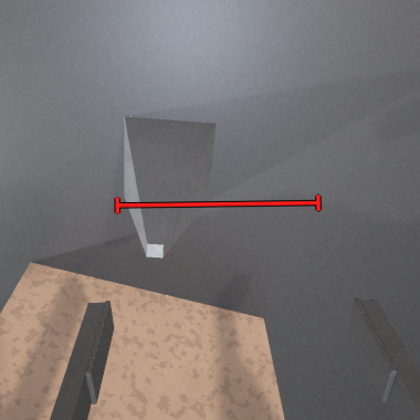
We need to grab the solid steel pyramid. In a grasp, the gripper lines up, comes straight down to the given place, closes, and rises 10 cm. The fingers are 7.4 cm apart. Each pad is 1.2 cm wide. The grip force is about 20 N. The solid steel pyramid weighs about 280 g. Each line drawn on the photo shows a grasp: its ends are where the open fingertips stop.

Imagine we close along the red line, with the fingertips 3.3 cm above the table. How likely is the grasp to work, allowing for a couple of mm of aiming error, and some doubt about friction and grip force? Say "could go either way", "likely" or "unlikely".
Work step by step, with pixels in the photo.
Open fingertips: [117, 205] and [318, 202]
Way in: clear.
The fingers overlap it by 2.9 cm from their tips.
Width at the pads: 2.0 cm
Once gripped, the pads press on it about 15° from head-on.
Weight: about 280 g
Center of mass: [165, 180], 0.2 cm horizontally from the middle of where it's gripped
The pads can hold that.
Answer: likely
